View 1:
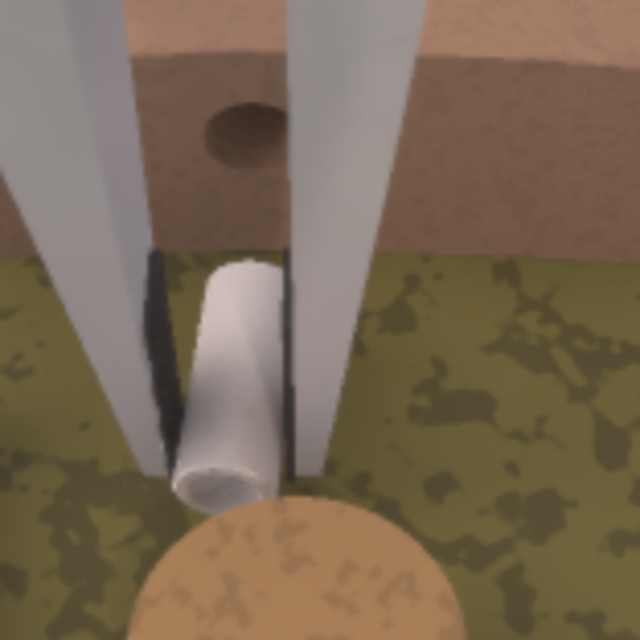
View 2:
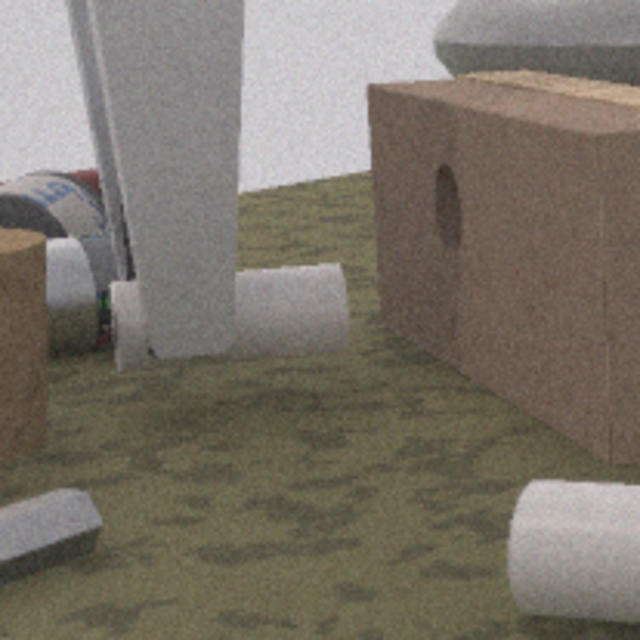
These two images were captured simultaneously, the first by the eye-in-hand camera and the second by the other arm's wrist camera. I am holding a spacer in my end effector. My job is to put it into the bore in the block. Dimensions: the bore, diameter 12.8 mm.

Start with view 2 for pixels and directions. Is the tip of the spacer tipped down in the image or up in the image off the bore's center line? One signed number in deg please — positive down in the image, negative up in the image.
1
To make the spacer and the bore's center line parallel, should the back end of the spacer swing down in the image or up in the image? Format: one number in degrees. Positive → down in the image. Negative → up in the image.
1
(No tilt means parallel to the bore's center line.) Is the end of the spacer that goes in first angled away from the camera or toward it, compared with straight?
toward
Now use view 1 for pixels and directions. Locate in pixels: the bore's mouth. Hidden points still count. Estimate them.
(253, 138)
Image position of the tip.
(254, 291)
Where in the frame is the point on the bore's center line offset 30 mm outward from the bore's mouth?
(246, 318)
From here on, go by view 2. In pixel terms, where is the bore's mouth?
(448, 209)
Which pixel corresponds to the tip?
(341, 307)
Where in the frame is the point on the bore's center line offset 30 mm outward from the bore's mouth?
(234, 228)
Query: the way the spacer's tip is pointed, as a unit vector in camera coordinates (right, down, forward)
[0.95, -0.09, 0.29]
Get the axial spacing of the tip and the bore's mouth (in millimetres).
16.1
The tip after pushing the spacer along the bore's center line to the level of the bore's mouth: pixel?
(453, 296)
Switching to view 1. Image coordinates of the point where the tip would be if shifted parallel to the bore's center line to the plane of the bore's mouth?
(257, 200)
